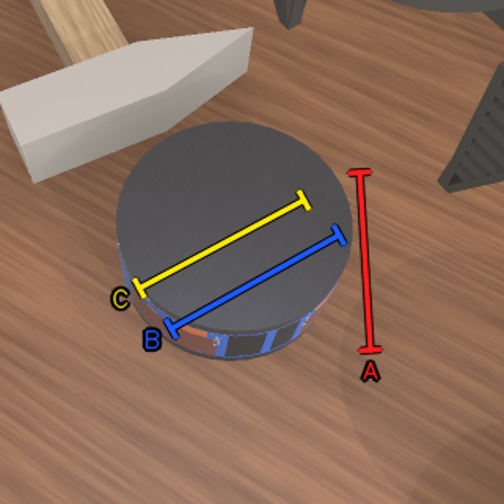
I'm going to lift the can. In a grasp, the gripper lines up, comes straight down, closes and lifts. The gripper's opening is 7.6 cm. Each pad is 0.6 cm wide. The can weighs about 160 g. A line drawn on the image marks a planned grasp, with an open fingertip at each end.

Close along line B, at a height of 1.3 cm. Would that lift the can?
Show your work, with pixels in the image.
Open fingertips: [171, 328] and [339, 235]
Way in: a finger hits the can at [164, 302].
Answer: No
